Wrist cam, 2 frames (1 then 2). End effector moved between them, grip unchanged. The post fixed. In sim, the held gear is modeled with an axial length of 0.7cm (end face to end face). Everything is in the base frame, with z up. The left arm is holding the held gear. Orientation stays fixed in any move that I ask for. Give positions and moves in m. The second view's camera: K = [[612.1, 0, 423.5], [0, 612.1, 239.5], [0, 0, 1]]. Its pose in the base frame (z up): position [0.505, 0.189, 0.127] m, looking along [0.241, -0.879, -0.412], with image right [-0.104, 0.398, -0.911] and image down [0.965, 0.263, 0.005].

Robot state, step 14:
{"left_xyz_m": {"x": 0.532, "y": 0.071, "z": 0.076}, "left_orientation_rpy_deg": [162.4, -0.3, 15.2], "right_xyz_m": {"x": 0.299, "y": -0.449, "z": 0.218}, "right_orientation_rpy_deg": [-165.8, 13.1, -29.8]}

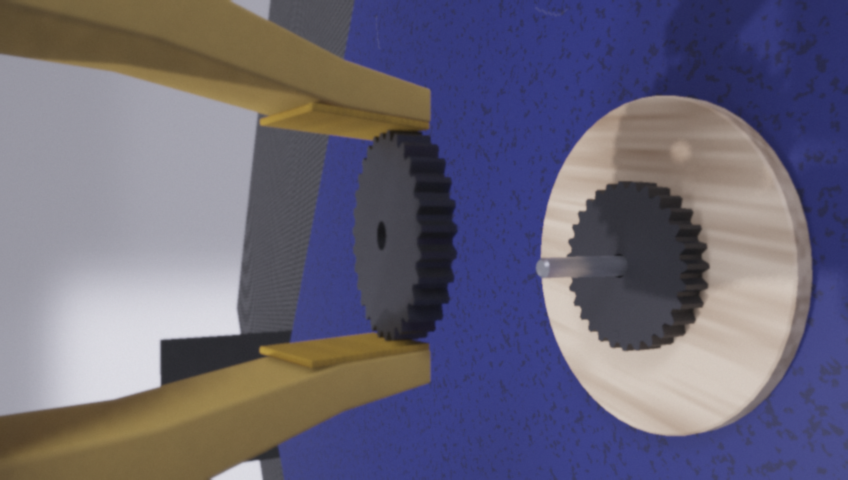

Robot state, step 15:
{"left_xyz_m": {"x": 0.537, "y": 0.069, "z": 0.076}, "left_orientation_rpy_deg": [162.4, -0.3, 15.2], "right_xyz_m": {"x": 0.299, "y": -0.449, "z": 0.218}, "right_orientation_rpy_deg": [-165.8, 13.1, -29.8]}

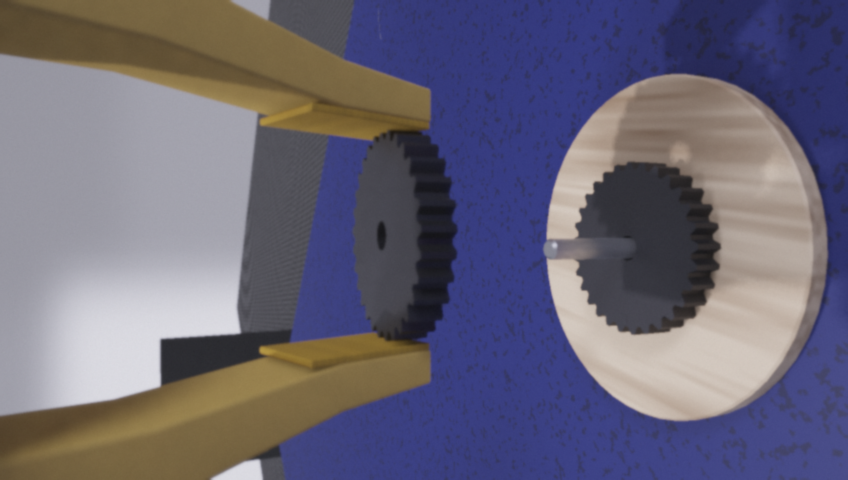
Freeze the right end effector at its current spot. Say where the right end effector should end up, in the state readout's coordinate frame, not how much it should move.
{"x": 0.299, "y": -0.449, "z": 0.218}
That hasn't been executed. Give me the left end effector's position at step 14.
{"x": 0.532, "y": 0.071, "z": 0.076}
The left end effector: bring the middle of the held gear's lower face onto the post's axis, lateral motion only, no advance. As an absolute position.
{"x": 0.540, "y": 0.070, "z": 0.076}
